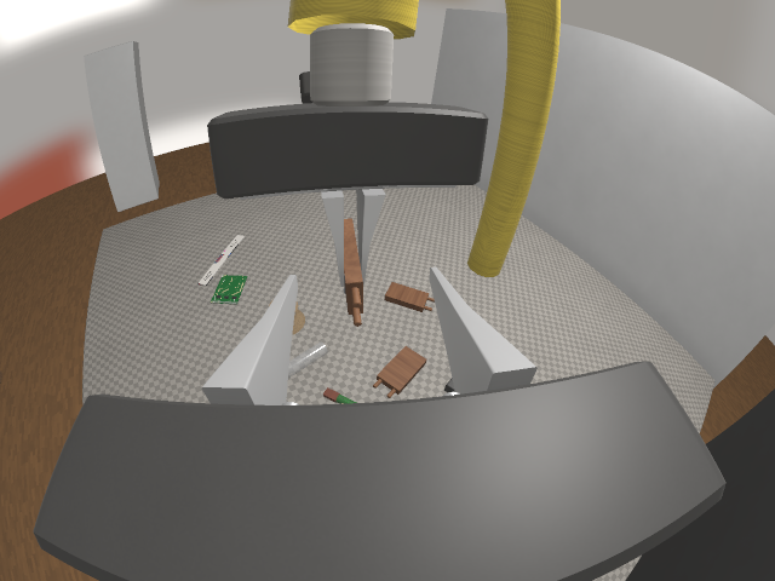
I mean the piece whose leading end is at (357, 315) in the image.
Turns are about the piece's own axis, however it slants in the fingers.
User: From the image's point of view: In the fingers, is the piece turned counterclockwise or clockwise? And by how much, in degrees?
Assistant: 3° counterclockwise
